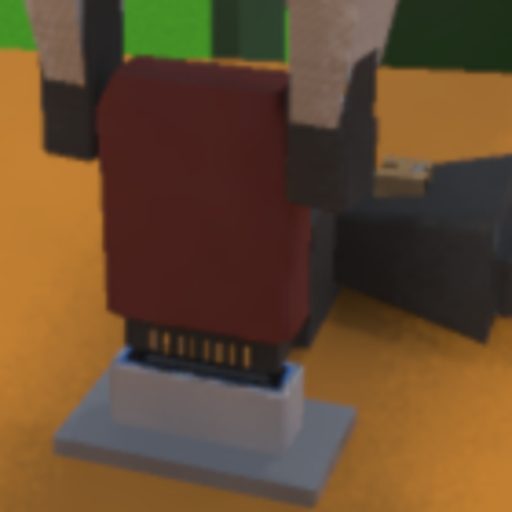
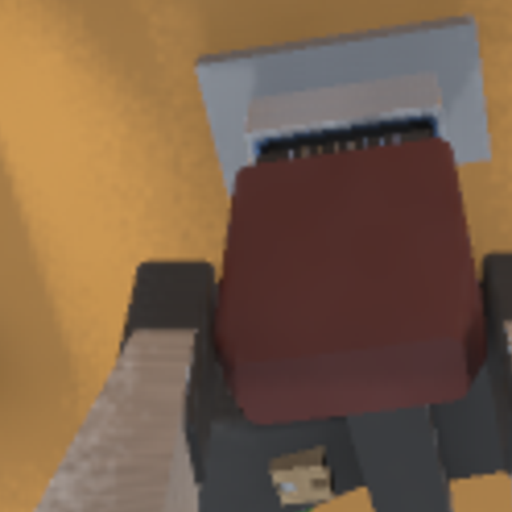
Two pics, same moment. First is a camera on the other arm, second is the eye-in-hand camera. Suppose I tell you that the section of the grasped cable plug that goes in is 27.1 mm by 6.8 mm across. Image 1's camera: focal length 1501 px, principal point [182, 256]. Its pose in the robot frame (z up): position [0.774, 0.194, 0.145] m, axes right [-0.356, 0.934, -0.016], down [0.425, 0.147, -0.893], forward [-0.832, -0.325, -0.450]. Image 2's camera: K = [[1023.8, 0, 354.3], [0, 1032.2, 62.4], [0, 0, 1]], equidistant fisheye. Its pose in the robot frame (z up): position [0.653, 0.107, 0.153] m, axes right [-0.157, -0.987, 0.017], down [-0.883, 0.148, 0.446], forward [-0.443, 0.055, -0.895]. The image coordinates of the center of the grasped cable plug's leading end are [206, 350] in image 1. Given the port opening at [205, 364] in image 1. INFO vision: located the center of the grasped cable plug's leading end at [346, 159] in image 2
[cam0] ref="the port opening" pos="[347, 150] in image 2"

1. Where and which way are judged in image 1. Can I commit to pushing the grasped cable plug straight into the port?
Yes. It's lined up and straight, so guide it straight in.

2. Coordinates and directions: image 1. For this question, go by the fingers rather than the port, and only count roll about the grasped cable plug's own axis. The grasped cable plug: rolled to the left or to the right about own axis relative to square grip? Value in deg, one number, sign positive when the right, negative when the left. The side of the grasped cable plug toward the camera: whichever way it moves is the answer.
8
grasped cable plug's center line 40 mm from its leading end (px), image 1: [204, 128]
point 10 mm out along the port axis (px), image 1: [205, 311]
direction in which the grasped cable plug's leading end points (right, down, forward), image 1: [0.02, 0.89, 0.45]
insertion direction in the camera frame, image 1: [0.02, 0.89, 0.45]
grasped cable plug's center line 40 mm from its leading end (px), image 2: [350, 332]
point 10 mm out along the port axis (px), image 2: [348, 185]
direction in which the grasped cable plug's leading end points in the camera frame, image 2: [-0.02, -0.44, 0.90]
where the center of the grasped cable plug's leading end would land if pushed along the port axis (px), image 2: [346, 151]
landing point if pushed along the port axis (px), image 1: [207, 363]

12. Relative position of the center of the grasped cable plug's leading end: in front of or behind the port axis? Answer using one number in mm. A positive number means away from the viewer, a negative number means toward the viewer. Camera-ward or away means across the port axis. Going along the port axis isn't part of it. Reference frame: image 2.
0.1
